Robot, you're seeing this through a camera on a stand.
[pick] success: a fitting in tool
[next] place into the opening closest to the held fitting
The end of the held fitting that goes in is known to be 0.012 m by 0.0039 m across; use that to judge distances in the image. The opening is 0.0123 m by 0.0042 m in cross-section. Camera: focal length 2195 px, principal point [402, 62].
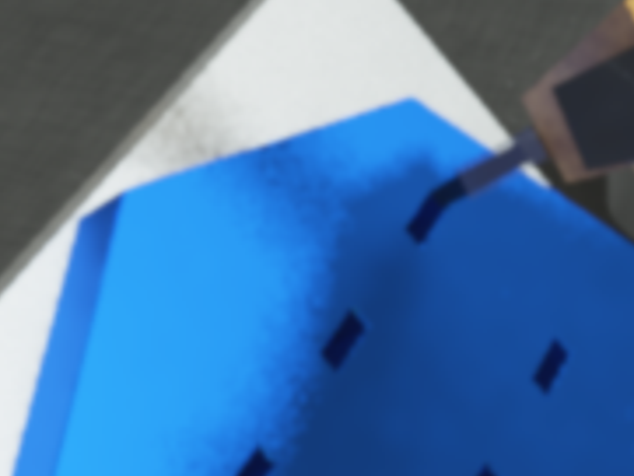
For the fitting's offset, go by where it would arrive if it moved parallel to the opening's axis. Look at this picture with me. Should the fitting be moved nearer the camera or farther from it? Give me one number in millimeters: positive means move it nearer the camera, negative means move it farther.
-3 mm

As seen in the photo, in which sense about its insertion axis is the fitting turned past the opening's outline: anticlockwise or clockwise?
clockwise

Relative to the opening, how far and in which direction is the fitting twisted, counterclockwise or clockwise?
It's twisted 18.5° clockwise.

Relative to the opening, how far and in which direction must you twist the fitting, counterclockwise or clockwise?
Twist it 18.5° counterclockwise.

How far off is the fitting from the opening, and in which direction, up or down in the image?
2 mm up
